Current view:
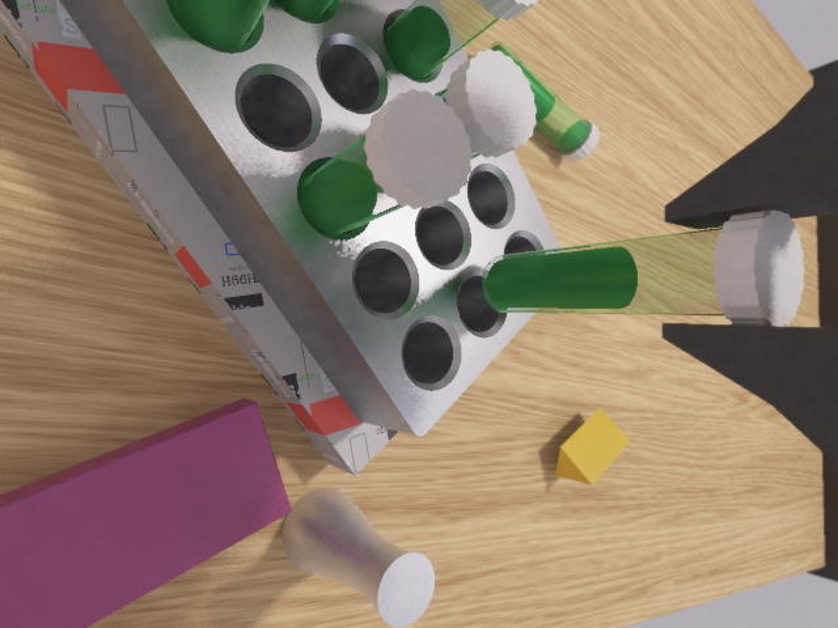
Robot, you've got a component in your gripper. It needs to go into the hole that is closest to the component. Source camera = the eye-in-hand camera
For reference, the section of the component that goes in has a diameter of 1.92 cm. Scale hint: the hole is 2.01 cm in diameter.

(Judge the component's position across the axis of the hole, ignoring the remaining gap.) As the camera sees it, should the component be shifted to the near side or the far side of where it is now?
the near side
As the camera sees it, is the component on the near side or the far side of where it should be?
the far side
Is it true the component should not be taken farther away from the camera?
Yes
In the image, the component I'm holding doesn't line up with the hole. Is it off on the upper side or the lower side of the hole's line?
upper
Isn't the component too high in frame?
Yes
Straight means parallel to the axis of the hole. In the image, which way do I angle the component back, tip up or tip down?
Tip down
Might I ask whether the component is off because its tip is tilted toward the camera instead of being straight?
No
